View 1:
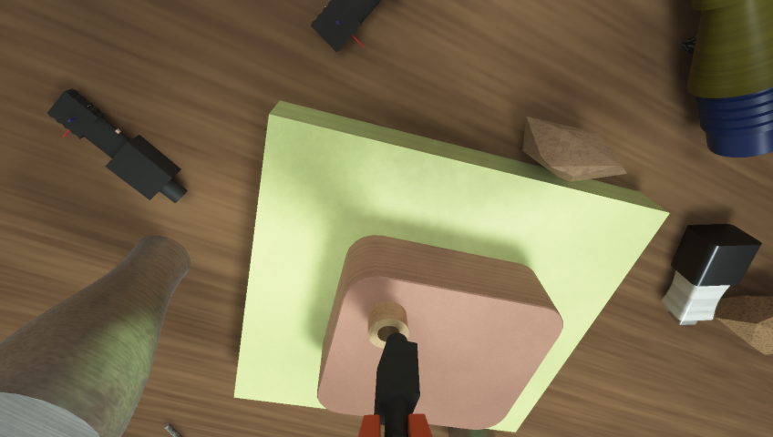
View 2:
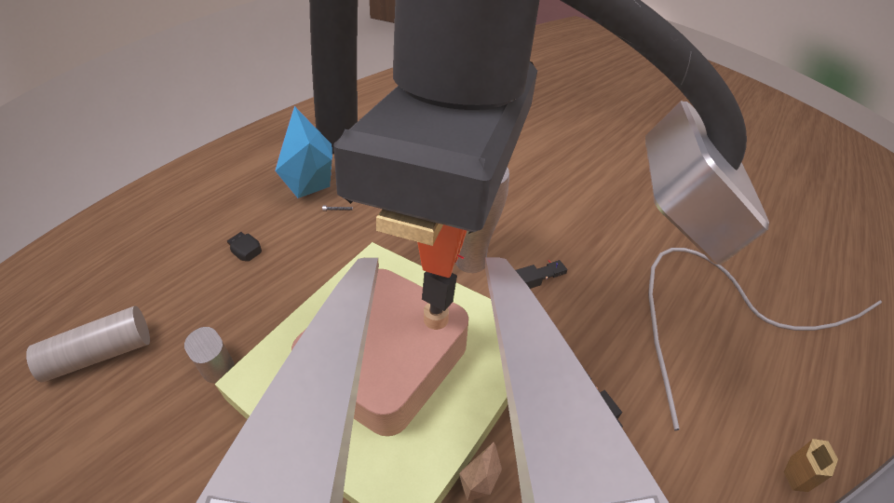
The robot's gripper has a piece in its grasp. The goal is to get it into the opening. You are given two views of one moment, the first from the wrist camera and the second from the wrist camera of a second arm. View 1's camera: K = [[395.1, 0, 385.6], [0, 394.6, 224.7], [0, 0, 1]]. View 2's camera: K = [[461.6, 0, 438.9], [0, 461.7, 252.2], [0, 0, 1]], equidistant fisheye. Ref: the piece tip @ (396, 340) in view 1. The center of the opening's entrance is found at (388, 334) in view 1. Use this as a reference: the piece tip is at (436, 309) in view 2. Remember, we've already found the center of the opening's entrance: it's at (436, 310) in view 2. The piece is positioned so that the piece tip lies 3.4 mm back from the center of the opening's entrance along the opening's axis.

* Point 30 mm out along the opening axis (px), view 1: (395, 428)
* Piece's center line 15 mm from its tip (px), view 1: (396, 382)
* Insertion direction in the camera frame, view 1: [-0.05, -0.50, 0.86]
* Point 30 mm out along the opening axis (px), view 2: (436, 266)
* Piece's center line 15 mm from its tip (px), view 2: (439, 287)
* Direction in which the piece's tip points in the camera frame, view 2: [-0.09, 0.77, 0.63]
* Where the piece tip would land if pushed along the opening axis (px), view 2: (436, 314)
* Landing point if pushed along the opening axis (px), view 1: (395, 331)
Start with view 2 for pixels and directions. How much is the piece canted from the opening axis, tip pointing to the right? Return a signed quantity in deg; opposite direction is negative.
-5
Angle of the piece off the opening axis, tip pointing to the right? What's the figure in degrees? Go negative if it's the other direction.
-5
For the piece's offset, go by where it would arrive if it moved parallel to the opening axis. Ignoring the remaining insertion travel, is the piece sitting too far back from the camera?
No.
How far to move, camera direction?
2.4 mm away from the camera.
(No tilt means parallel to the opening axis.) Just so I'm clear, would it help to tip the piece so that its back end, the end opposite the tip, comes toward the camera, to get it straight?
Yes
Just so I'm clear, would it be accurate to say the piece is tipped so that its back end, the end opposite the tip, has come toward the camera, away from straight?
No
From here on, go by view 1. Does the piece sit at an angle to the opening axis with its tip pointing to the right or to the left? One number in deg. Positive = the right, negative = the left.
4
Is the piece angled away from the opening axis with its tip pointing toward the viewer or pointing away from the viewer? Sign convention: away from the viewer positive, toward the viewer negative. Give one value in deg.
4
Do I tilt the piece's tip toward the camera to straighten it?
Yes.
